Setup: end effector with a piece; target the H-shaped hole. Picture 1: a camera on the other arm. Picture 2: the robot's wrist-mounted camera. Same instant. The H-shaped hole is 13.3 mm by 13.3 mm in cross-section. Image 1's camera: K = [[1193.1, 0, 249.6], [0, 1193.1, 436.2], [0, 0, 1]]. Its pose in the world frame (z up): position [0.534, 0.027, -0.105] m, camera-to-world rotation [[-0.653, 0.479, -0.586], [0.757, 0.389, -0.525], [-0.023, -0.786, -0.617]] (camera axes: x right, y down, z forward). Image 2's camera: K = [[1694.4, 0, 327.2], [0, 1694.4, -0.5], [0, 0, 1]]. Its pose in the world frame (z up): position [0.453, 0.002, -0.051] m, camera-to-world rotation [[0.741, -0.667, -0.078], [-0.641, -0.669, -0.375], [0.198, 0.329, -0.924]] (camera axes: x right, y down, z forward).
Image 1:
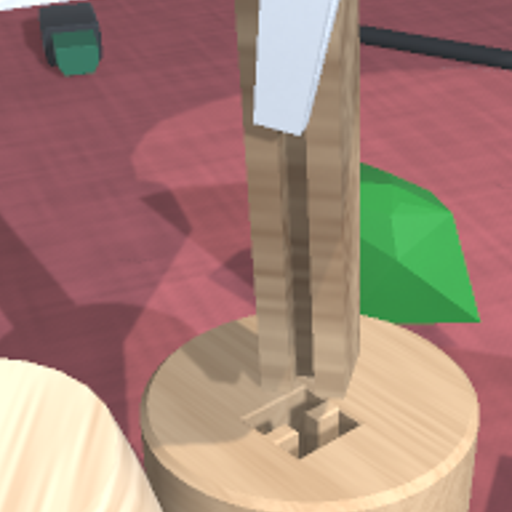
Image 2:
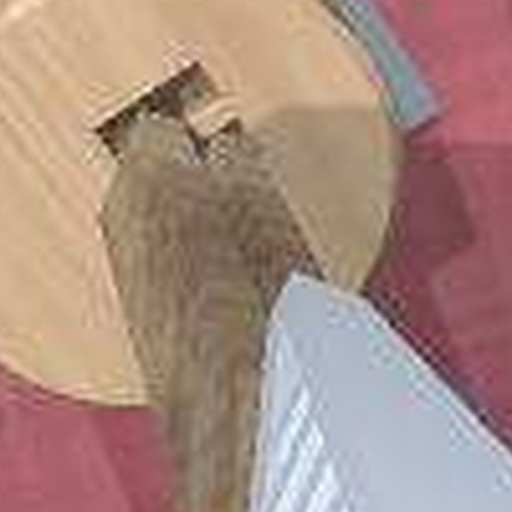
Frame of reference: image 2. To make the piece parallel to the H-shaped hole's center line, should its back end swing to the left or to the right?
left

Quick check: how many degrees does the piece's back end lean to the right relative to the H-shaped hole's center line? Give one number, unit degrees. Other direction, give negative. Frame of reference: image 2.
3

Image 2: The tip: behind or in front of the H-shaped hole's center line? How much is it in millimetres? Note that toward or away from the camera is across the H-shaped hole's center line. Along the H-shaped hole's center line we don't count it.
0.7 mm in front

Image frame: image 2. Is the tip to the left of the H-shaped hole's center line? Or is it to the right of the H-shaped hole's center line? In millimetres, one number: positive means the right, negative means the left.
-1.3

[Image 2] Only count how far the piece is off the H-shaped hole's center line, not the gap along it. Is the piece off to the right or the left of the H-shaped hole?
It's off to the left.

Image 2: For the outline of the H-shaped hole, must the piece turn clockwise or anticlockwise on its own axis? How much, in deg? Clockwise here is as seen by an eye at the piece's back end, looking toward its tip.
35 degrees clockwise

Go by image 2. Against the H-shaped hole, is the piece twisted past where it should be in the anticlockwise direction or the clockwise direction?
anticlockwise
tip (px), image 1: [311, 369]
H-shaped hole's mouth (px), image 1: [302, 420]
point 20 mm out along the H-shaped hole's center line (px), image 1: [302, 314]
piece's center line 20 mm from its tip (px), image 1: [307, 258]
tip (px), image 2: [176, 180]
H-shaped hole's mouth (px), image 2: [179, 143]
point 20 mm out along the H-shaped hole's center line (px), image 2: [202, 226]
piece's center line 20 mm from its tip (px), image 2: [210, 265]
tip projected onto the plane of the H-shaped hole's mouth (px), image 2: [165, 141]
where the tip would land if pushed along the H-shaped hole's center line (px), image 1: [311, 420]
